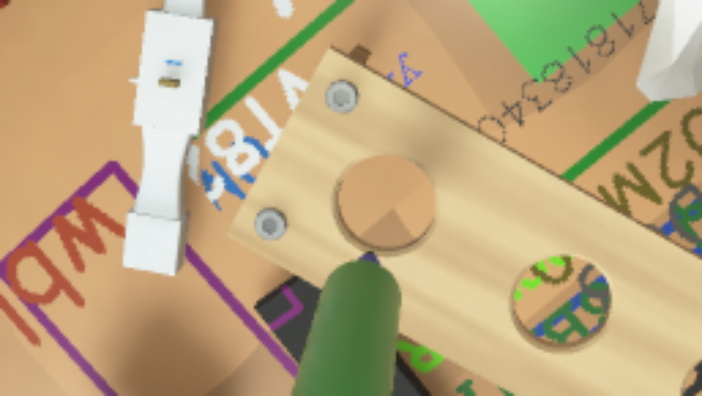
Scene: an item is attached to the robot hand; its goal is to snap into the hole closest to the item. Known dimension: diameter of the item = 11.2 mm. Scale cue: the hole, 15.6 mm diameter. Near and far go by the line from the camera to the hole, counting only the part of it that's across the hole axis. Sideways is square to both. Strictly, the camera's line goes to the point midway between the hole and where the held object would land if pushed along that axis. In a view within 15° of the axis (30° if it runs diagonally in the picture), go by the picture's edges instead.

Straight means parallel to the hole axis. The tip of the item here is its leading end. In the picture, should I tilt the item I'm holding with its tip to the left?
No

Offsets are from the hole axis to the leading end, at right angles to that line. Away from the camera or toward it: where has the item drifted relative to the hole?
Away from it

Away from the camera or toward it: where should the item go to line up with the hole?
Toward it

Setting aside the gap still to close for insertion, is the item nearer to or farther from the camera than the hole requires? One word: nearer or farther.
farther
